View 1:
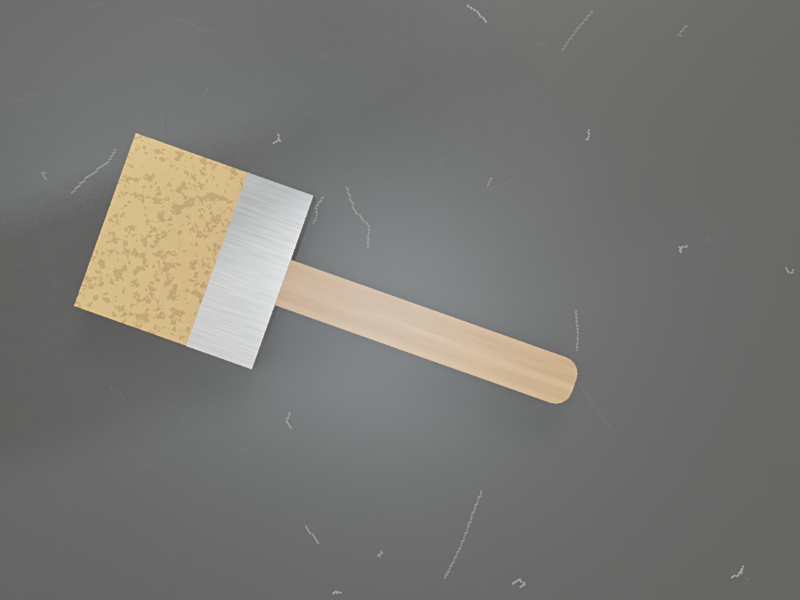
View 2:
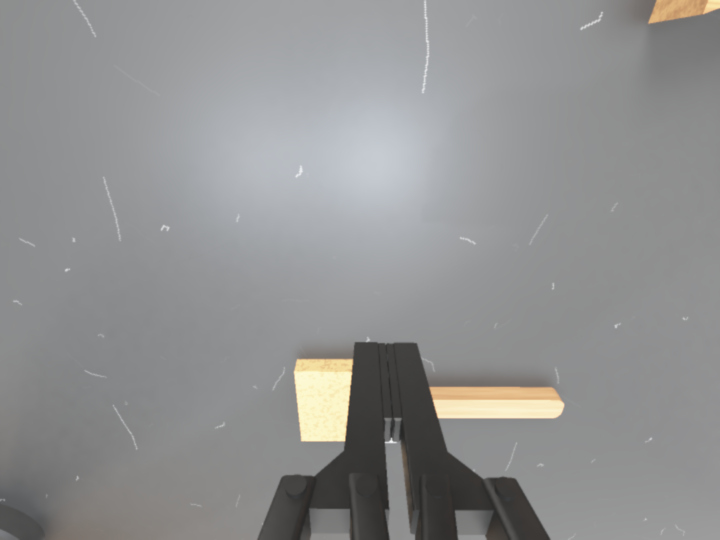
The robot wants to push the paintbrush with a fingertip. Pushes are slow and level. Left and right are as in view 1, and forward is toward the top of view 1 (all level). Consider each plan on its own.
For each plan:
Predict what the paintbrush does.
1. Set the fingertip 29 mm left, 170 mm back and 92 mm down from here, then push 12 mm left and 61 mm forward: It slides, and turns clockwise by about 25° (seen from above).
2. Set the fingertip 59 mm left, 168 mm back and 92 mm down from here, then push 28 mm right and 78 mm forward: It slides, and turns clockwise by about 25° (seen from above).
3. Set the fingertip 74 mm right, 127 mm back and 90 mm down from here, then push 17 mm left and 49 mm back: It slides, and turns clockwise by about 15° (seen from above).
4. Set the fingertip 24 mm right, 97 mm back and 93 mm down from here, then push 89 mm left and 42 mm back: It slides along with almost no turn.
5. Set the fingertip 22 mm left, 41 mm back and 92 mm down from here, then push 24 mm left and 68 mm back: It slides, and turns counterclockwise by about 15° (seen from above).
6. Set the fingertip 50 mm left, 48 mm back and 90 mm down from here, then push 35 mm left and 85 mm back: It slides, and turns counterclockwise by about 35° (seen from above).
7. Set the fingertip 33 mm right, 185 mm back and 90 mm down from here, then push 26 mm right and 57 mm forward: It slides, and turns counterclockwise by about 20° (seen from above).
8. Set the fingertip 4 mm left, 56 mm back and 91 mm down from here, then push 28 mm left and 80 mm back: It slides along with almost no turn.
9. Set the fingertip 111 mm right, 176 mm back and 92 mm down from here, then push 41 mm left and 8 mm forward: It slides along with almost no turn.
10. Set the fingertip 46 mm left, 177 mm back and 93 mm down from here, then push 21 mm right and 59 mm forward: It slides along with almost no turn.
